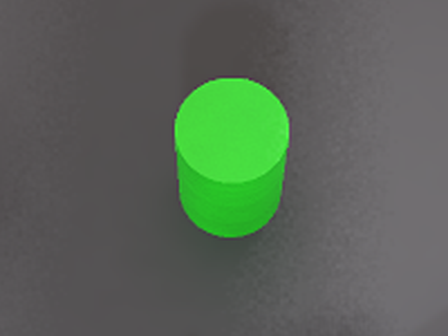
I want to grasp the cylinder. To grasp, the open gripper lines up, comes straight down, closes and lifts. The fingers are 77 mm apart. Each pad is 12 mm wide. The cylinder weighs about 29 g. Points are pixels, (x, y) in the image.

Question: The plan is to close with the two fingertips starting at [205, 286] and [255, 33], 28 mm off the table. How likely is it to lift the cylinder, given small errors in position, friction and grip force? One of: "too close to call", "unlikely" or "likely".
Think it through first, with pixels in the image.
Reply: Way in: clear.
The fingers overlap it by 17 mm from their tips.
Width at the pads: 29 mm
Once gripped, the pads press on it head-on.
Weight: about 29 g
Center of mass: [231, 161], 0 mm horizontally from the middle of where it's gripped
The pads can hold that.
Answer: likely
